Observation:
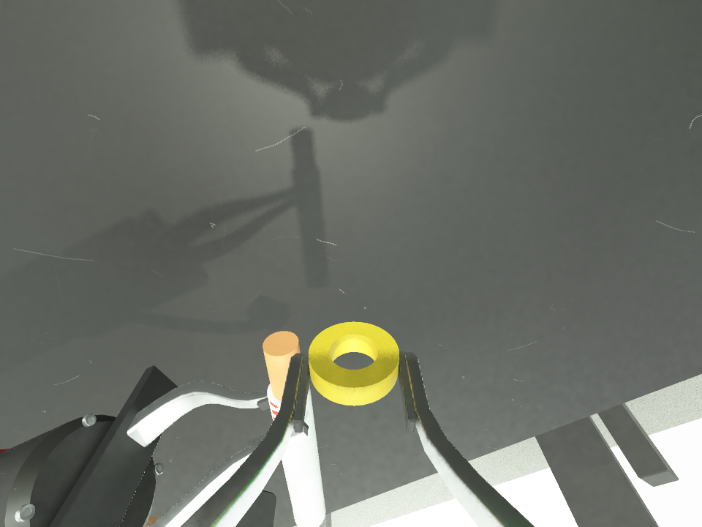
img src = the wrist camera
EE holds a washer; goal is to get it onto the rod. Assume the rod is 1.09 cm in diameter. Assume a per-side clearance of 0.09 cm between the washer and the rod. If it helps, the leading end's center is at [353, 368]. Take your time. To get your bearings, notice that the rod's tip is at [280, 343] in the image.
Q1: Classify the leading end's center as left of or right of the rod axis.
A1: right
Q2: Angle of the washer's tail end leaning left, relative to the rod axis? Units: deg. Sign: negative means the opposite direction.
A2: -1
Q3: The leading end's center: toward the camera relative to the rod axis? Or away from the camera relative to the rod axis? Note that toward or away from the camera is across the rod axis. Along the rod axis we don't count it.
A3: toward
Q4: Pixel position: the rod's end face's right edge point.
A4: [298, 340]
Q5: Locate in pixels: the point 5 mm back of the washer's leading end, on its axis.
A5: [353, 355]
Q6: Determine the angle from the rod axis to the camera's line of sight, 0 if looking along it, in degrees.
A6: 48°
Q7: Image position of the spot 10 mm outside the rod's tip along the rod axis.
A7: [276, 317]
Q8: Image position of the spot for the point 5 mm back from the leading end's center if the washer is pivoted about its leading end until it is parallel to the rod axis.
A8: [353, 355]
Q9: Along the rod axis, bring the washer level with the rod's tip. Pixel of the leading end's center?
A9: [354, 376]
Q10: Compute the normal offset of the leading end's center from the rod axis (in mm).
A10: 26 mm
